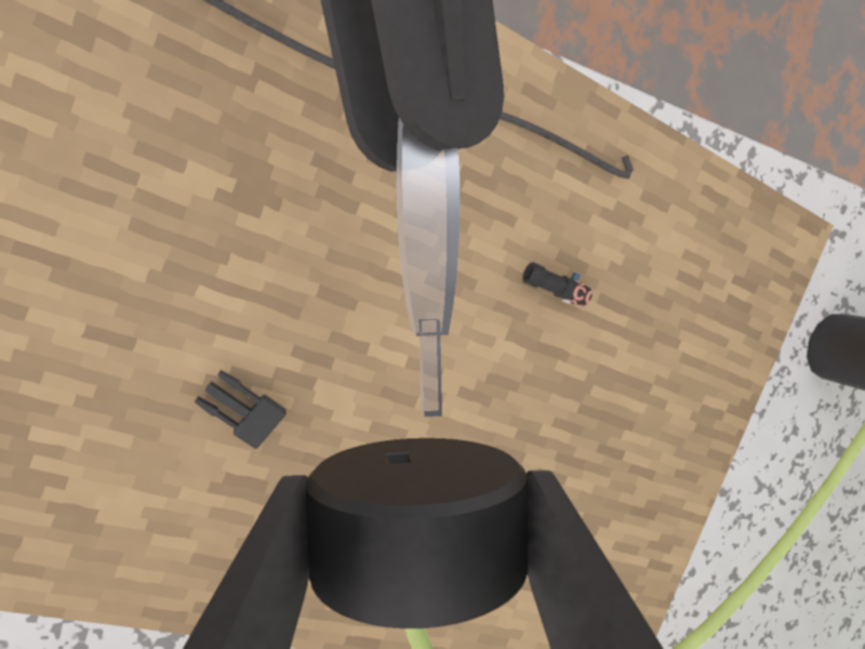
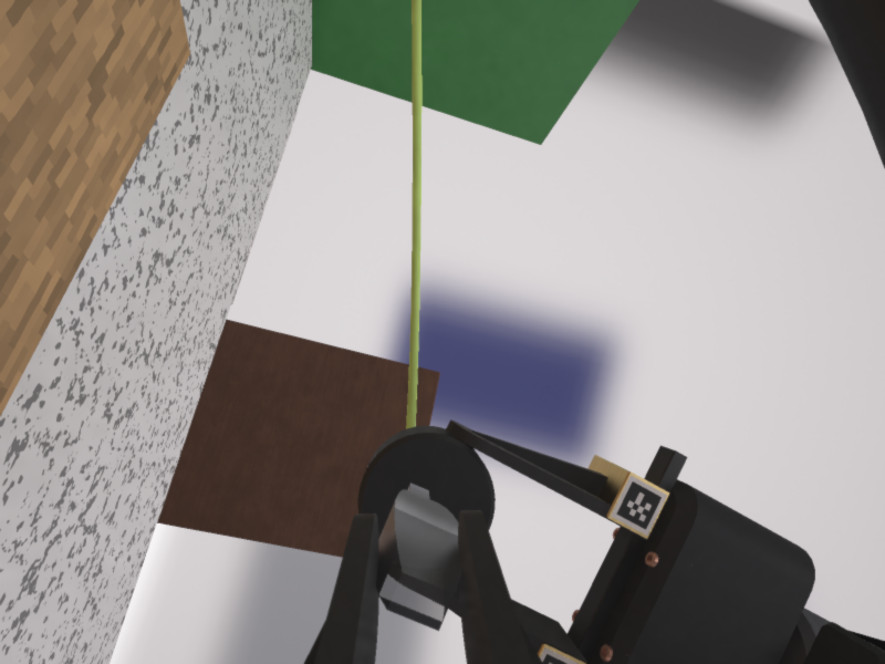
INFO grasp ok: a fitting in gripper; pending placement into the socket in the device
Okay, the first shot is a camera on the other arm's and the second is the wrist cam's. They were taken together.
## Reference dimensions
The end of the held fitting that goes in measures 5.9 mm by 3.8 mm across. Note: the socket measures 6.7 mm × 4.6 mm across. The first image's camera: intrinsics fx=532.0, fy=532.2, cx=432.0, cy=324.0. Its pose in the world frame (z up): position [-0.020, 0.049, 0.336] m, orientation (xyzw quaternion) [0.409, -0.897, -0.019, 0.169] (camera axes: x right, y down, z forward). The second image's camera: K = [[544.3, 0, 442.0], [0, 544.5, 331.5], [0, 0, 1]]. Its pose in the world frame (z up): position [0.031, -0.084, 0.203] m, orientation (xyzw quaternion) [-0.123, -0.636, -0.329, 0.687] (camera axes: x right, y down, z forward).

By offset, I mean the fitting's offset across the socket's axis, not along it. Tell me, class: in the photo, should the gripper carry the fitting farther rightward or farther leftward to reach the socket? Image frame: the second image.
It should carry it farther leftward.

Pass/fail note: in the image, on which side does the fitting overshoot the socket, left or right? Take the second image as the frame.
Right

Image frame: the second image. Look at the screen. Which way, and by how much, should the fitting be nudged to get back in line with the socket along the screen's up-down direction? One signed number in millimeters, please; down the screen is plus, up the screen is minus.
+6 mm

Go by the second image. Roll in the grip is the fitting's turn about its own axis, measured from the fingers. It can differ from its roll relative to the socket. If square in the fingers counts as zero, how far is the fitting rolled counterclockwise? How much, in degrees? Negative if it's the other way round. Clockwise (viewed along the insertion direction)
-24.0
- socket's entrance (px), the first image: (399, 457)
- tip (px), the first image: (431, 413)
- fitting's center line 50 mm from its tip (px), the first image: (425, 173)
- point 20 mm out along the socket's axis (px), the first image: (396, 363)
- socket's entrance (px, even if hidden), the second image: (407, 506)
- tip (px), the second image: (417, 492)
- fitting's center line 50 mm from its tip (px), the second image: (419, 551)
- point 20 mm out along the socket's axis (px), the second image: (406, 525)
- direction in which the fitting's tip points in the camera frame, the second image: [-0.05, 0.05, 1.00]
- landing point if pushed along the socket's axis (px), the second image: (416, 485)
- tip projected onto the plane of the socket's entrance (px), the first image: (432, 456)
